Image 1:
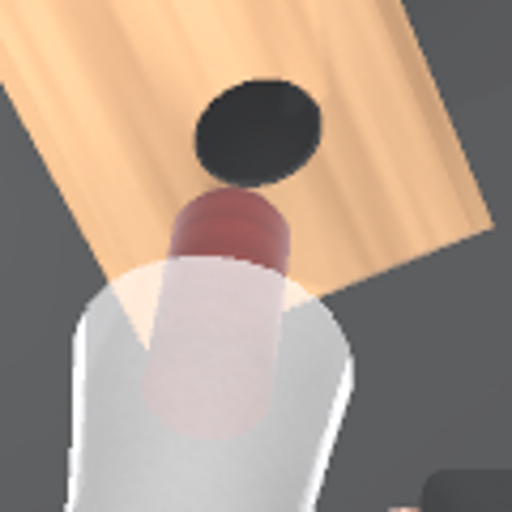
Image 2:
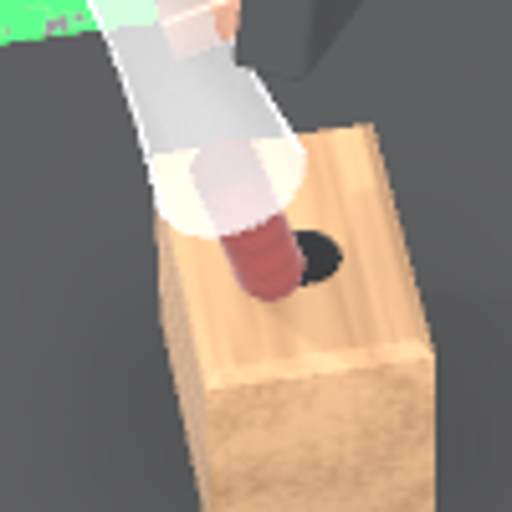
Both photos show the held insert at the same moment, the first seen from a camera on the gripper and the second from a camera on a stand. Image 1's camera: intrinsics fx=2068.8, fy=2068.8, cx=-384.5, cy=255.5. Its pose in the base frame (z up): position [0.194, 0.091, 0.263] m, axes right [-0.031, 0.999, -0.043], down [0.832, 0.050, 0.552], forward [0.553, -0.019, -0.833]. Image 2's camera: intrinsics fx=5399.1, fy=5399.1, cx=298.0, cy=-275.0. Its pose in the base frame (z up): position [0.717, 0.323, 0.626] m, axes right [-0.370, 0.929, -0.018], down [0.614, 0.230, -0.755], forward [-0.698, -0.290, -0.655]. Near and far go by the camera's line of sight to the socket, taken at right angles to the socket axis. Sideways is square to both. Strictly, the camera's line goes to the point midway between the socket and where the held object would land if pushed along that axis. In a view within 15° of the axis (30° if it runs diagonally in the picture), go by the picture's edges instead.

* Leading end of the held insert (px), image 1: (233, 223)
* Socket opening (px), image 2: (303, 257)
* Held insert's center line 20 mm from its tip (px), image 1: (207, 378)
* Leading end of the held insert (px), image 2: (275, 281)
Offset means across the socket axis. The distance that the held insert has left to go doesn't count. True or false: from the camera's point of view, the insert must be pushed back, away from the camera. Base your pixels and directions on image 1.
False
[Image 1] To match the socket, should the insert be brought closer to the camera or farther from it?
Closer
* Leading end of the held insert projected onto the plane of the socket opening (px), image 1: (227, 209)
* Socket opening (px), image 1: (258, 133)
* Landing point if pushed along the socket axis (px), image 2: (275, 293)
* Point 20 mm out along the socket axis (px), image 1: (318, 276)
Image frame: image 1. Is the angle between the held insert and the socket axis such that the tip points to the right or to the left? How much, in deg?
Right, 16°
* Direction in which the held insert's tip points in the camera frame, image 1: [0.32, -0.57, 0.76]
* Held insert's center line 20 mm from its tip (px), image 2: (227, 172)
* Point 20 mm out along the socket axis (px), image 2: (300, 147)
